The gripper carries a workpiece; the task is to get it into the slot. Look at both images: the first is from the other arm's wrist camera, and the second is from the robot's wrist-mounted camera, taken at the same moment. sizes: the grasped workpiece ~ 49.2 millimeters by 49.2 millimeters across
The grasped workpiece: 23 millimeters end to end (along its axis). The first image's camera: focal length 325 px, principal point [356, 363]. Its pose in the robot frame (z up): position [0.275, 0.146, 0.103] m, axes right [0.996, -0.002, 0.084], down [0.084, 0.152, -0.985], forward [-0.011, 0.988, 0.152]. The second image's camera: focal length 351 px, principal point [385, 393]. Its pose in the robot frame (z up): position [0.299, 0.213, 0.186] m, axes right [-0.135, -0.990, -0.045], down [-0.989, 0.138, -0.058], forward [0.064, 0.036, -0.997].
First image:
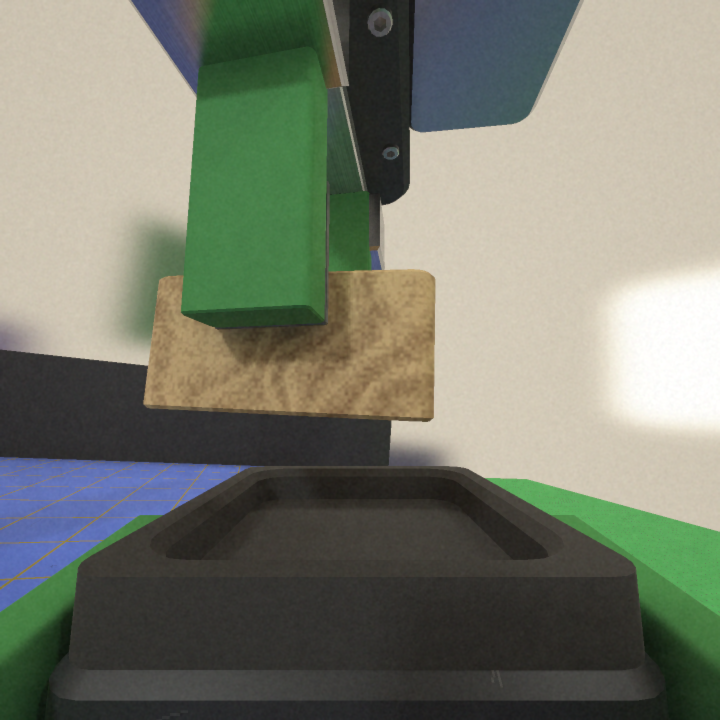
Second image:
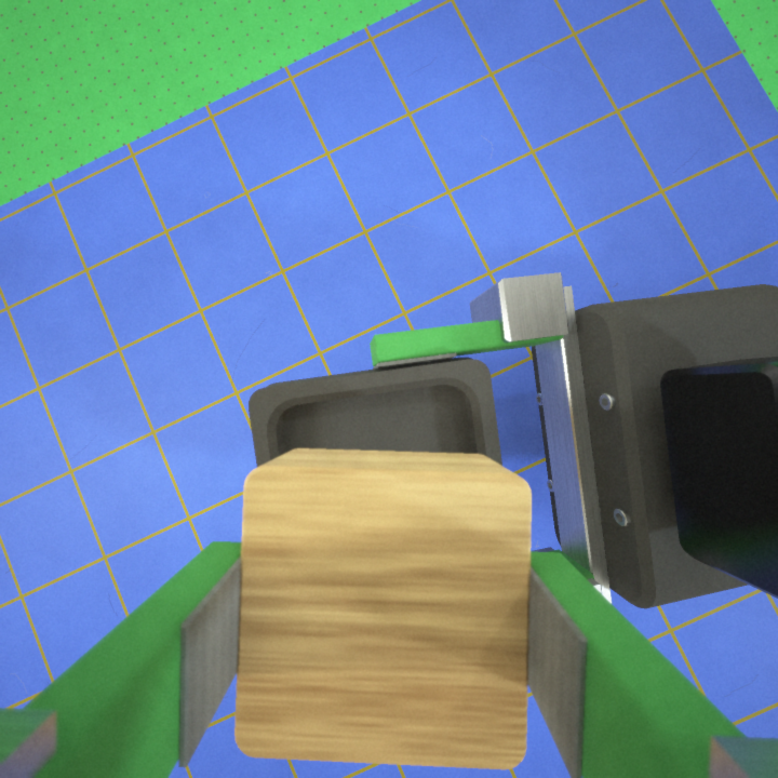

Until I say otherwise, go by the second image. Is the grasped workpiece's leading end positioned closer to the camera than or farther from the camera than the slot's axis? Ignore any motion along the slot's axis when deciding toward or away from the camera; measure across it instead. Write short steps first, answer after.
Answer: The second image: leading end at [385, 556], slot at [383, 494]
The first image: leading end at [316, 412], slot at [356, 494]
Let g be the gap along the axis, d the offset away from the second image's camera, and s the offset to the right in the second image
s ≈ 1.3 mm
In the second image it looks 14.0 mm out along the axis: 0.3 g + 0.95 d - 0.02 s = 14.0
In the first image it looks 17.3 mm out along the axis: 0.97 g + 0.04 d - 0.25 s = 17.3
Solving: g = 17.8 mm, d = 9.1 mm
Answer: Farther
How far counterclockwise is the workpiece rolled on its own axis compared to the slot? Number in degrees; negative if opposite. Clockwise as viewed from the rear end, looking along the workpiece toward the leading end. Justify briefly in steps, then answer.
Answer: Across its leading end, its midline runs from [283, 552] to [488, 560]
Matched to the slot, that would run from [284, 569] to [487, 543]
So it's rolled about 9° clockwise
Answer: -9
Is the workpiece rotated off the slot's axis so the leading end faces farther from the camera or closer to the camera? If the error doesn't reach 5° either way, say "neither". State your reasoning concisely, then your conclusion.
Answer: If it were straight, the workpiece would be seen about 26° from end-on
It's seen about 24° from end-on
Its rear end leans 26 - 24 = 2° closer to the camera, so its leading end points farther from the camera
Answer: neither
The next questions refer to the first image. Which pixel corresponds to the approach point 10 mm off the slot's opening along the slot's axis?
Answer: [356, 448]
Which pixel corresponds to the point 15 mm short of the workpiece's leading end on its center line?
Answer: [320, 347]
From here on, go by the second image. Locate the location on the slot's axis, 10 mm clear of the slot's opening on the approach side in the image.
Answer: [382, 506]
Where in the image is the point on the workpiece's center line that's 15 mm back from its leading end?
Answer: [384, 591]
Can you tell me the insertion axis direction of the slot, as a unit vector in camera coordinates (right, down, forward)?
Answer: [0.01, -0.02, 1.00]
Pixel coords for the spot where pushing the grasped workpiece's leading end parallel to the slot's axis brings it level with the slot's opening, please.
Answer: [386, 525]
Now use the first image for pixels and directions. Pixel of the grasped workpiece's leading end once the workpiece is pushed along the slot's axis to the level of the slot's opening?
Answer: [315, 494]
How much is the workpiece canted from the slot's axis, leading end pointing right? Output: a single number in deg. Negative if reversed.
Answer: -2
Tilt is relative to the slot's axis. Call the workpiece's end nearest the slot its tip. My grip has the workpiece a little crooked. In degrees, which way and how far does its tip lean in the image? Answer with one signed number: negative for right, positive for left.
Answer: 2°
